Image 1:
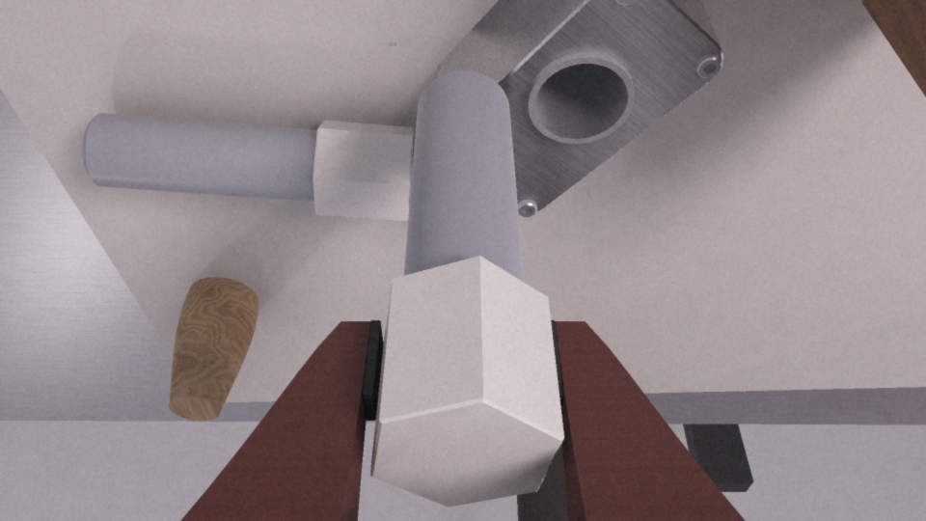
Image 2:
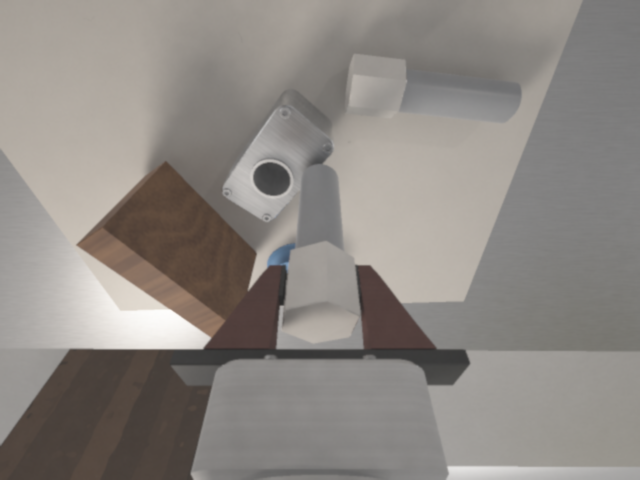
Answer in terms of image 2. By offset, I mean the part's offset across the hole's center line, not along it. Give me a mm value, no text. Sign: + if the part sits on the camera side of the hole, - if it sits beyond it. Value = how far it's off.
7
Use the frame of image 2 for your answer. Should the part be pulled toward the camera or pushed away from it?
pushed
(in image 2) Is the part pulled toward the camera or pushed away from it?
pulled
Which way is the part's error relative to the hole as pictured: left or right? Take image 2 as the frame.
Right
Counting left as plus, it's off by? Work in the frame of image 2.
-33 mm
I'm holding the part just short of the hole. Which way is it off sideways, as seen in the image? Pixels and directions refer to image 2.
Right.
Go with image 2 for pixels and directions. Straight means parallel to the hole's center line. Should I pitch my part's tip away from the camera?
Yes.
